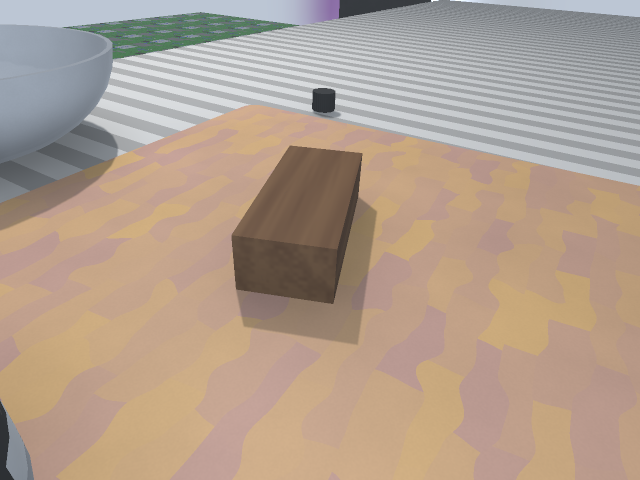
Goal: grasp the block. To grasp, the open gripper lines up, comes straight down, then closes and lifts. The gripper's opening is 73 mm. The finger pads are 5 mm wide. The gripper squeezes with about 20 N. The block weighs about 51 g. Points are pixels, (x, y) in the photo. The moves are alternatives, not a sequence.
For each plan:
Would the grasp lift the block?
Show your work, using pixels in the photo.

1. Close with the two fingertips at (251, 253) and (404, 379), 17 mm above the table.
Way in: a finger hits the block at (233, 232).
Answer: No.

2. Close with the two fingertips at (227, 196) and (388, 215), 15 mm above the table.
Way in: clear.
The fingers overlap it by 10 mm from their tips.
Width at the pads: 37 mm
Once gripped, the pads press on it head-on.
Weight: about 51 g
Center of mass: (307, 211), 0 mm horizontally from the middle of where it's gripped
The pads can hold that.
Answer: Yes.
